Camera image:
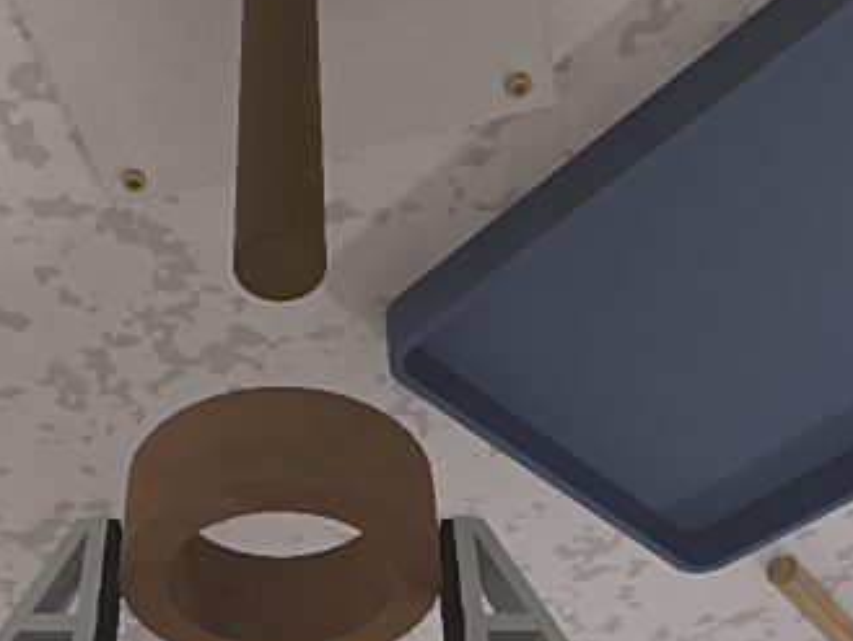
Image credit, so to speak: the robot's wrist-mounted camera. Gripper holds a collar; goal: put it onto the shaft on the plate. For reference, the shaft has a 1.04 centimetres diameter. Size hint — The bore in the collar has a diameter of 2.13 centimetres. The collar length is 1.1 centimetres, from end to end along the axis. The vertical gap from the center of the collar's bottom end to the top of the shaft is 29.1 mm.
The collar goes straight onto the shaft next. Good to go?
Yes. It's lined up and straight, so slide it straight on.
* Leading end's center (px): (280, 491)
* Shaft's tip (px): (279, 271)
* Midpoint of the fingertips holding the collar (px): (280, 534)
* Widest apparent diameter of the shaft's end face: 78 px
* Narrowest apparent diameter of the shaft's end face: 60 px
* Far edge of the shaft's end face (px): (279, 301)
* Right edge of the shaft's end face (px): (318, 271)
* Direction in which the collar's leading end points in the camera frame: [0.00, -0.78, 0.63]
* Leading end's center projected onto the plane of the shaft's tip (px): (280, 291)
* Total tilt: 0°
